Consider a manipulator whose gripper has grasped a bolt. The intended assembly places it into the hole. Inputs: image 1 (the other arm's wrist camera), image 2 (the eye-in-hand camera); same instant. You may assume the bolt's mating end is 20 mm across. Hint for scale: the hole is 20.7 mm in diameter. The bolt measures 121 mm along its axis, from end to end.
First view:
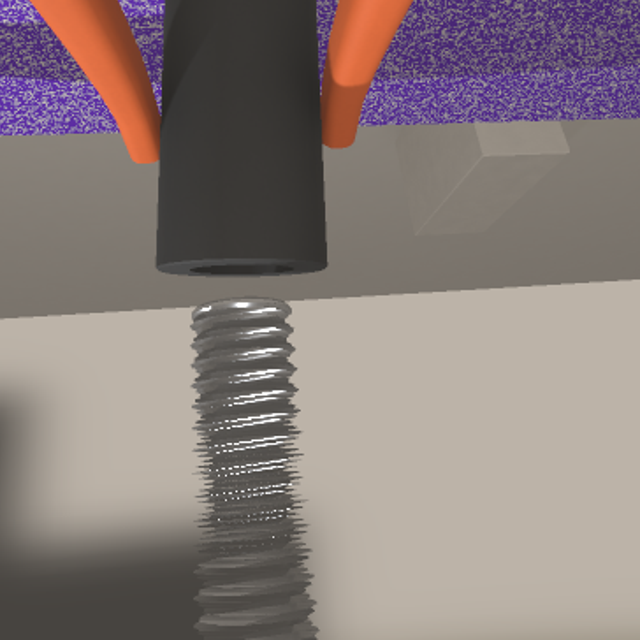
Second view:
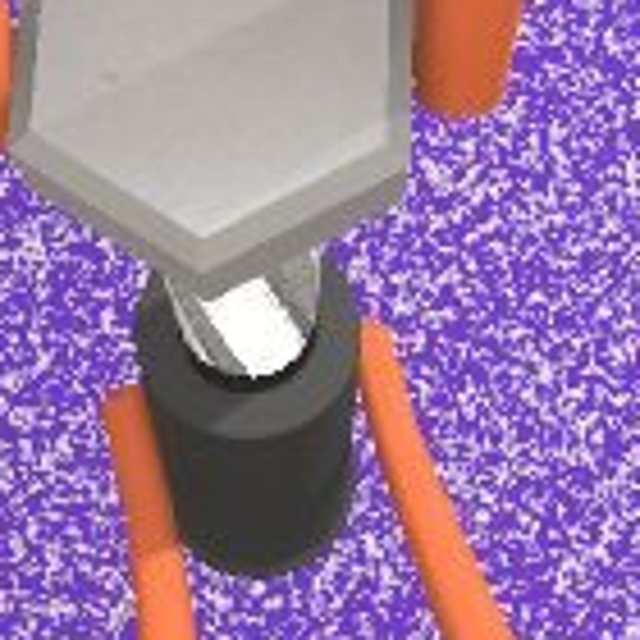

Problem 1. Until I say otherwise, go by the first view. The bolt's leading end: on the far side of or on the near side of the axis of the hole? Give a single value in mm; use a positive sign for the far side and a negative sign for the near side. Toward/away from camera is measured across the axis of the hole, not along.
0

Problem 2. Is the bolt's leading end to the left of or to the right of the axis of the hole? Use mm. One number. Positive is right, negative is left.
0

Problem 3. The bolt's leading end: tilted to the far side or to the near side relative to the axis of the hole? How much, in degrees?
far side, 11°

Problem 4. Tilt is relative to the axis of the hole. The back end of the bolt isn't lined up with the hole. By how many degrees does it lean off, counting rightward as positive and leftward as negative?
+3°

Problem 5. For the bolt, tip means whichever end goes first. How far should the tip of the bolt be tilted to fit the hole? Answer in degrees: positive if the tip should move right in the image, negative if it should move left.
+3°
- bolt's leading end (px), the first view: [241, 308]
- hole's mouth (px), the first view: [242, 269]
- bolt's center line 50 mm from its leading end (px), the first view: [256, 628]
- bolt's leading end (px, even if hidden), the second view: [247, 308]
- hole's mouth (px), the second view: [247, 326]
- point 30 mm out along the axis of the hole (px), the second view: [241, 244]
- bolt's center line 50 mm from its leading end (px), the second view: [238, 234]
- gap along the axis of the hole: 7 mm
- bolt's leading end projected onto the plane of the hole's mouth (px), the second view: [249, 327]
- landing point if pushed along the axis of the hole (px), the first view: [240, 269]

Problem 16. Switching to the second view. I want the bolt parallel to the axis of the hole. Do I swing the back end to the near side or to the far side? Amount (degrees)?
far side, 12°
